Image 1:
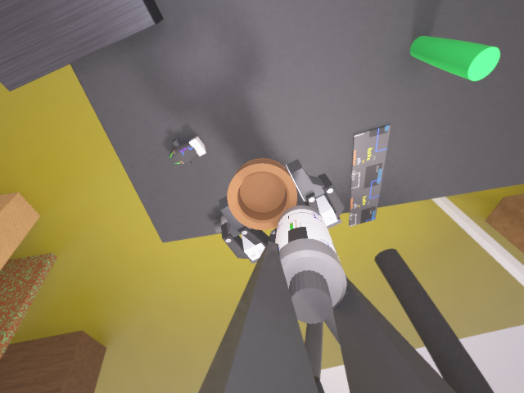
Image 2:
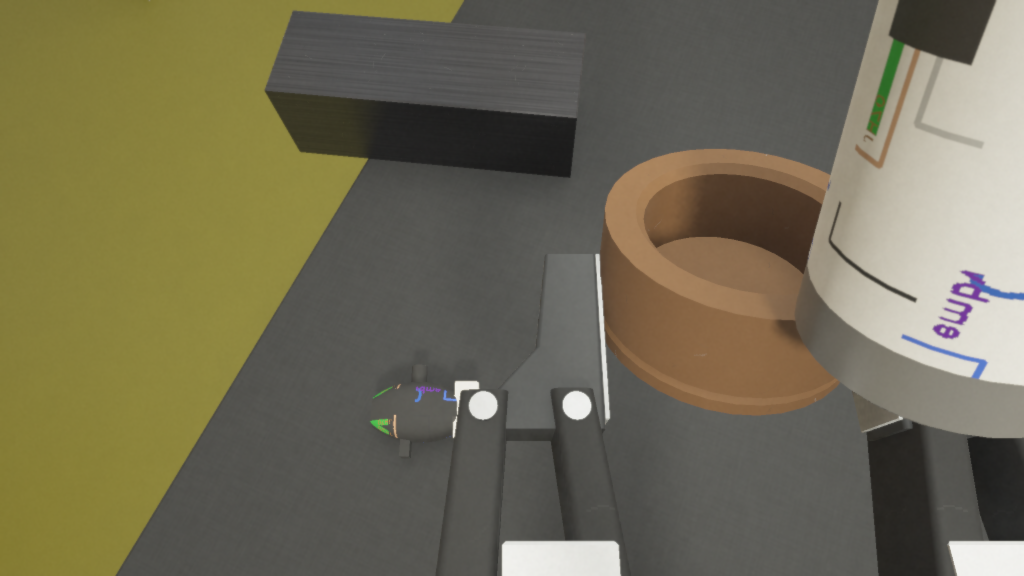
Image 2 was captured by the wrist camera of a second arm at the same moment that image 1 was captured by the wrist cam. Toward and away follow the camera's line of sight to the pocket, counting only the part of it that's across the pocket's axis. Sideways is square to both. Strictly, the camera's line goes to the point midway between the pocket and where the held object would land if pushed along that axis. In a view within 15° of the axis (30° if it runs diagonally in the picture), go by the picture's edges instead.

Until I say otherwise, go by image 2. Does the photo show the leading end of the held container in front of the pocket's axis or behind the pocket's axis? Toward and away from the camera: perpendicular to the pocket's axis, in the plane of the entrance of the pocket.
In front

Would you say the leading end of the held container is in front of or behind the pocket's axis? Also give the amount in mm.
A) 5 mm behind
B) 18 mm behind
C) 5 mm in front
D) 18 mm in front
D

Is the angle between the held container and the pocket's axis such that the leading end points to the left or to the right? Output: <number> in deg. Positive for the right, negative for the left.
5

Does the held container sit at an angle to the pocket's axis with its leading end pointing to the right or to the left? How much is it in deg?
Right, 5 degrees

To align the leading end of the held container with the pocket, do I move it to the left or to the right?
Left

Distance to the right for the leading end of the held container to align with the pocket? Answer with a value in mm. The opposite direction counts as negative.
-29

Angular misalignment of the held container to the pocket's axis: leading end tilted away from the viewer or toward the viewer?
Toward

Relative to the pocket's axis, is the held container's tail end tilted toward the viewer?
No
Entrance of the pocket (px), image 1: (262, 198)
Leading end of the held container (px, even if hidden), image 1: (300, 226)
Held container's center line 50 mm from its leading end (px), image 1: (305, 265)
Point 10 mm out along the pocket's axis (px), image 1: (261, 203)
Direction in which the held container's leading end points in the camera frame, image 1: [0.11, -0.26, 0.96]
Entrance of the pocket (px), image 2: (747, 220)
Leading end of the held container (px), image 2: (927, 346)
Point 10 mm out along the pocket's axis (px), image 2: (762, 168)
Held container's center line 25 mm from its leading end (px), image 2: (1009, 172)
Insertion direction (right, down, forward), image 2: [0.01, 0.74, 0.67]
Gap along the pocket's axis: 2 mm
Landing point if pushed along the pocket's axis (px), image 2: (921, 356)
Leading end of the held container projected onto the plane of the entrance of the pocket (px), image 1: (300, 225)
